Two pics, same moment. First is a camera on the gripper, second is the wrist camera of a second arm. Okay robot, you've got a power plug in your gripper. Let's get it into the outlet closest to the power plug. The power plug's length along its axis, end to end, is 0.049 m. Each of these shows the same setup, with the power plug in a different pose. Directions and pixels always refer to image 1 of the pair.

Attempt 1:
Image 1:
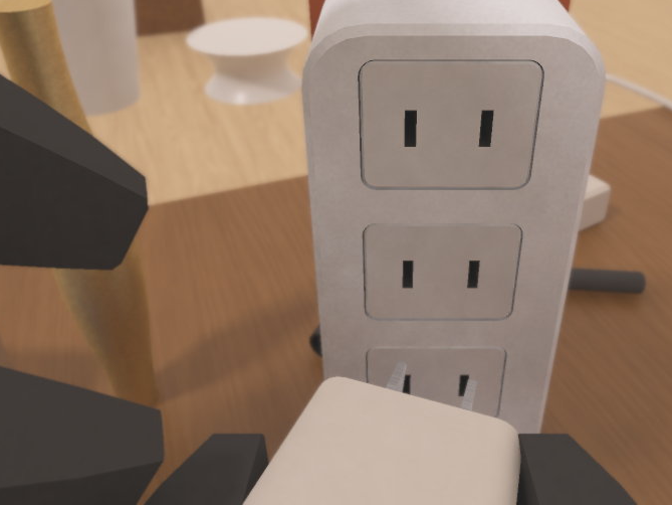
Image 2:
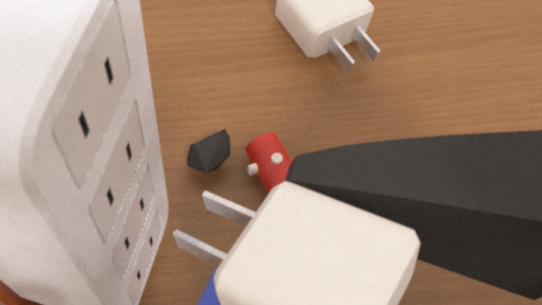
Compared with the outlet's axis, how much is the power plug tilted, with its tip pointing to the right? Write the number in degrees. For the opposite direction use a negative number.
13
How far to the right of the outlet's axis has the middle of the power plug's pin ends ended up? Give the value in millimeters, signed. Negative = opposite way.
-2.8
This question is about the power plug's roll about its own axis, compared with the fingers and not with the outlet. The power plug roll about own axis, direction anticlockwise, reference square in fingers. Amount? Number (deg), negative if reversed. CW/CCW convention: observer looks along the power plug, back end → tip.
-7
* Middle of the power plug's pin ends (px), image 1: (435, 385)
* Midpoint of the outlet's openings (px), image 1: (440, 274)
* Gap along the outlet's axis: 18.1 mm

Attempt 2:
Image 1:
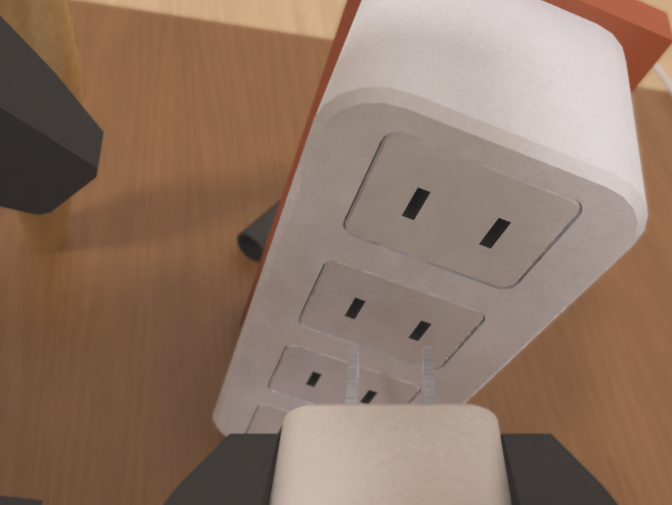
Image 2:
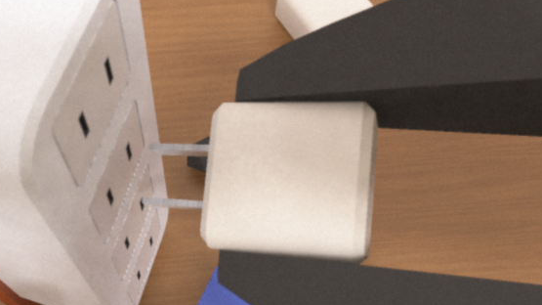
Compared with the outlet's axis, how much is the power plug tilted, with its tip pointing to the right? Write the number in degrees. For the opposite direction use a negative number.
-8
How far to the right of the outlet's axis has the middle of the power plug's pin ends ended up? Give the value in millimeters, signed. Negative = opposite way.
1.9
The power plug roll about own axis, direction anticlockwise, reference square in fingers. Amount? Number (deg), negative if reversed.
0
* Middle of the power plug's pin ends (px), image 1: (390, 358)
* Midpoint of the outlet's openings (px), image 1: (387, 319)
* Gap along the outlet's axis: 7.0 mm

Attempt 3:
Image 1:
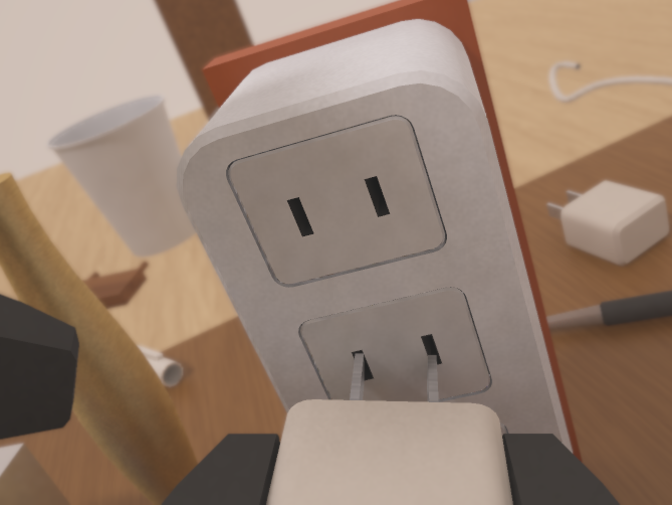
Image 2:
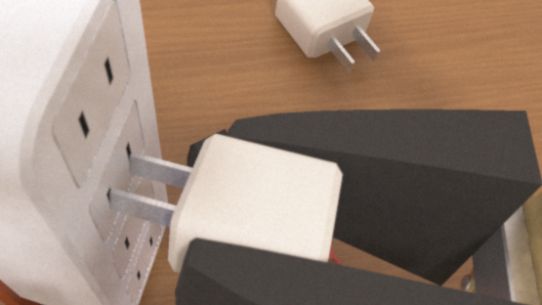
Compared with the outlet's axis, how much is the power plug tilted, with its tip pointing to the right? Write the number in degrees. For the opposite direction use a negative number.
0
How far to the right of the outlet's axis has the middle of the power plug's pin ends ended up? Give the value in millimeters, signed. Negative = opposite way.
-0.2
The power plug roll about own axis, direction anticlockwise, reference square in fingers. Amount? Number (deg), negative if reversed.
0
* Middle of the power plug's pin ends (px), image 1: (395, 366)
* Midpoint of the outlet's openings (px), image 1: (396, 357)
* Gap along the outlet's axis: 0.1 mm

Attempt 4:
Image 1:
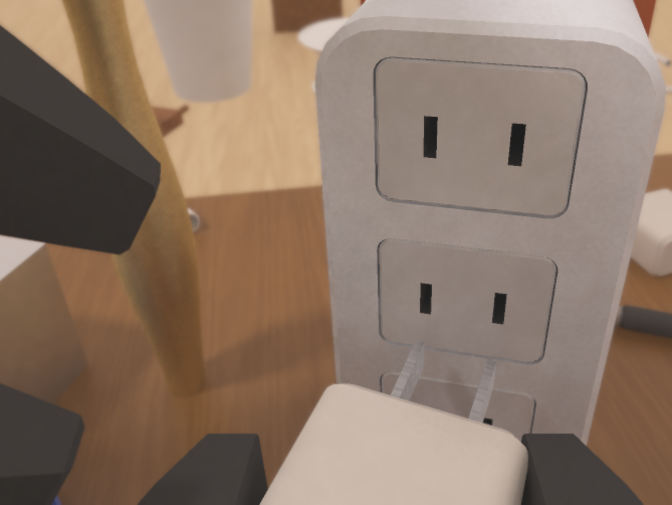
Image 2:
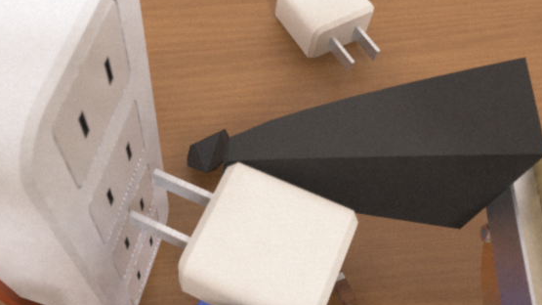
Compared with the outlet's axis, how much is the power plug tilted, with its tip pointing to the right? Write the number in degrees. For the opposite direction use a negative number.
8
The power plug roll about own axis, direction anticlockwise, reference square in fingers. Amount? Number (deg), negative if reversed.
1
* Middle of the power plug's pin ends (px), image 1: (455, 361)
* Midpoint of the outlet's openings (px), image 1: (462, 303)
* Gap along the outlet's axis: 4.8 mm
